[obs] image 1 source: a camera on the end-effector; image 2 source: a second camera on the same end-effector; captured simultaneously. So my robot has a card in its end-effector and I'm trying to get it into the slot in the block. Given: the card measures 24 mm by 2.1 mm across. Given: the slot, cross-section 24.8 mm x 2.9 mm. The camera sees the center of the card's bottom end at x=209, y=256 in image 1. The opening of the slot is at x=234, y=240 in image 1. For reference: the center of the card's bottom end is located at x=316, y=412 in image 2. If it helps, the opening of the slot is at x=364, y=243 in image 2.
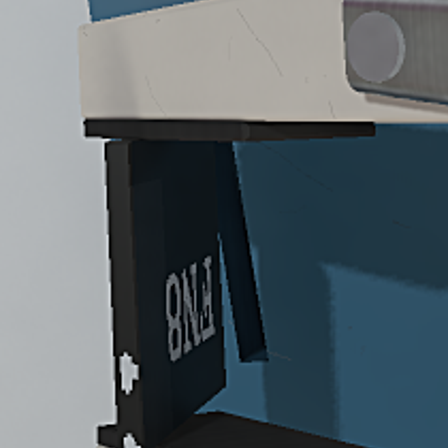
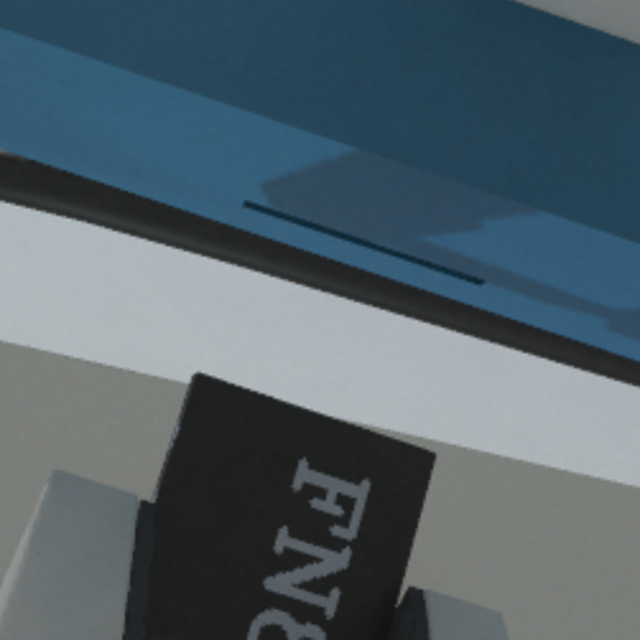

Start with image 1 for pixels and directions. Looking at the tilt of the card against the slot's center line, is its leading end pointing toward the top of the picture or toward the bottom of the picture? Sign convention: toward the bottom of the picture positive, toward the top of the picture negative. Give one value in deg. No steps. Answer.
0
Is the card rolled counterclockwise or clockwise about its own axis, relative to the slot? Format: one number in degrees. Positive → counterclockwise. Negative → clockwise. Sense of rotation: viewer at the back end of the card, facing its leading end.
-6
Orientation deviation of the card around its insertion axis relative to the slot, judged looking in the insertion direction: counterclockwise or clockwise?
clockwise
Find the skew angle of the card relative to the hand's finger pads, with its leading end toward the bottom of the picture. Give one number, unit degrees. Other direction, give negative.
0
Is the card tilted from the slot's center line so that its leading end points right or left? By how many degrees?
0 deg
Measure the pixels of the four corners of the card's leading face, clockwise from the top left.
x=191, y=128, x=214, y=128, x=226, y=385, x=204, y=384
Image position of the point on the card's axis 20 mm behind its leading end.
x=159, y=279
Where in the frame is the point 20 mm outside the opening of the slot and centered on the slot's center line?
x=192, y=260
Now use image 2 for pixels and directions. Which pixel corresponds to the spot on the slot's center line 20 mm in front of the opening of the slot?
x=304, y=446
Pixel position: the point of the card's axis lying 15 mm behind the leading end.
x=267, y=576
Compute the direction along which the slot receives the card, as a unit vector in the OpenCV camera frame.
[0.28, -0.90, 0.34]
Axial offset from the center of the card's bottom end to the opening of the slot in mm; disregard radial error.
16.9 mm
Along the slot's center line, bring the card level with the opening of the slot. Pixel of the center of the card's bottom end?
x=366, y=242
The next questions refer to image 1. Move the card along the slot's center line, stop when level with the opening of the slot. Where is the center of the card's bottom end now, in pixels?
x=242, y=239
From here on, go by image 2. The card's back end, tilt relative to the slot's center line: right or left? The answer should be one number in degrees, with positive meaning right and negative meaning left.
0
